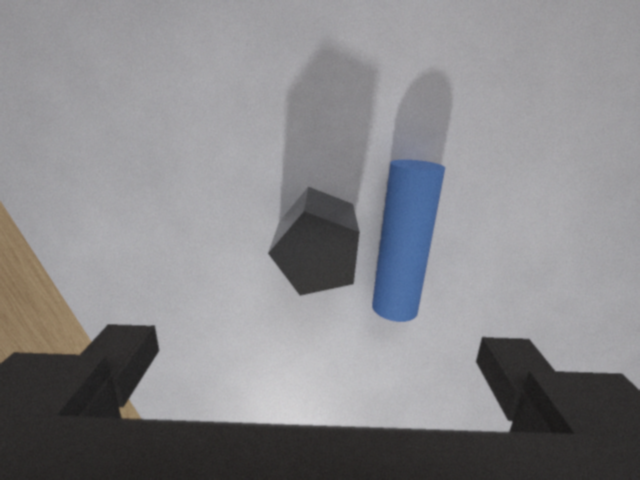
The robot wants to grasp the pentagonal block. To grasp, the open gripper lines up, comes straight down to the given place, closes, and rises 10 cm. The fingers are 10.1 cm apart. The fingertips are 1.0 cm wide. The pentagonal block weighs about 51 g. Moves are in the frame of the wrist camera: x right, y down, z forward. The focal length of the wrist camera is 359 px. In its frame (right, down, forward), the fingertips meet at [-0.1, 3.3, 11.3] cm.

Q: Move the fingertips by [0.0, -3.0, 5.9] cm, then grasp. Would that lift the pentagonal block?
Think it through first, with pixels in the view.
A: Open fingertips: [213, 242] and [424, 249]
Their height above the table: 4.0 cm
Way in: clear.
The fingers overlap it by 0.4 cm from their tips.
Width at the pads: 4.1 cm
Once gripped, the pads press on it head-on.
Weight: about 51 g
Center of mass: [317, 238], 0.4 cm horizontally from the middle of where it's gripped
The pads can hold that.
Answer: Yes.

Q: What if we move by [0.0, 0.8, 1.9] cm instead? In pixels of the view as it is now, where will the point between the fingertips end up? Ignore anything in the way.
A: [318, 349]

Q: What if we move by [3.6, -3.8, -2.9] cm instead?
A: [471, 217]

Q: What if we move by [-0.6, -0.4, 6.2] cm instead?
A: [305, 299]

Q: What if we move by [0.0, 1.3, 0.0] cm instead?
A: [317, 384]
